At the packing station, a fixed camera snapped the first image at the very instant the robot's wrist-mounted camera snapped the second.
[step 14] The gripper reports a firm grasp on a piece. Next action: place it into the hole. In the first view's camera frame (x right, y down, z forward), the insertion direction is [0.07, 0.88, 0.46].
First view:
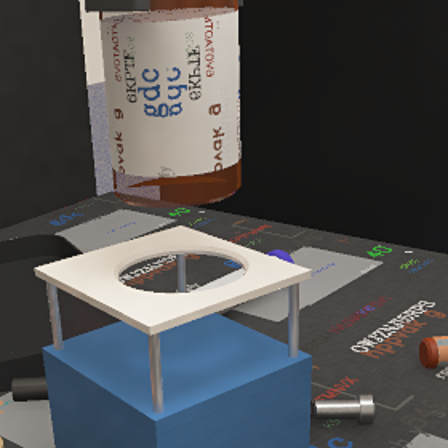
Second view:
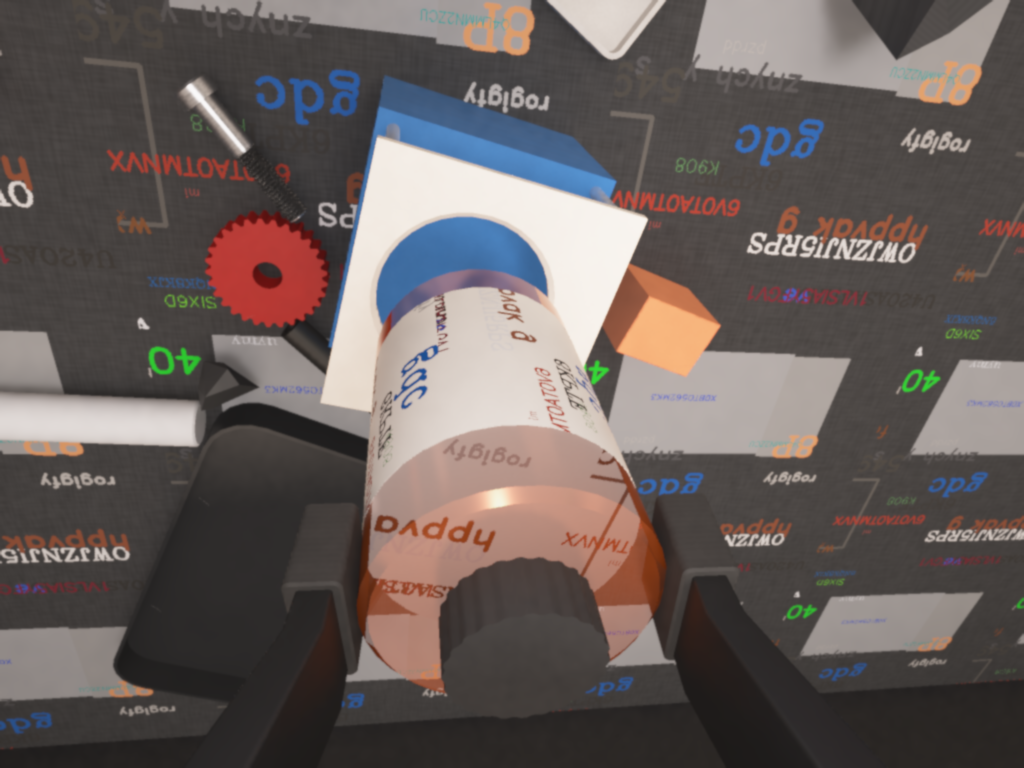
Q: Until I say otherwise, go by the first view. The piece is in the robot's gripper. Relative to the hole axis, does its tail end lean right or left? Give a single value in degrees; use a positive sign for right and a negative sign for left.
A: -0.2

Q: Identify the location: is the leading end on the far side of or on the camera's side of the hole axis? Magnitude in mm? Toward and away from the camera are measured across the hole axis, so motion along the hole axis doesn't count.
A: 0.0 mm

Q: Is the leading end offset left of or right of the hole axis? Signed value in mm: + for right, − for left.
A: 0.0
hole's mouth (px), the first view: [181, 267]
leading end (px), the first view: [177, 191]
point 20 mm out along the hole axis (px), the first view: [179, 228]
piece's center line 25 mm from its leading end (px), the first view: [174, 137]
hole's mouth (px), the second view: [464, 303]
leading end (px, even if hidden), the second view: [473, 356]
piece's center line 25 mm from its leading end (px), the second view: [481, 401]
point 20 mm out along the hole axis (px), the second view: [468, 329]
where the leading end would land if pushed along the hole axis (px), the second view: [464, 303]
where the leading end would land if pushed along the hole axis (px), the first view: [181, 267]
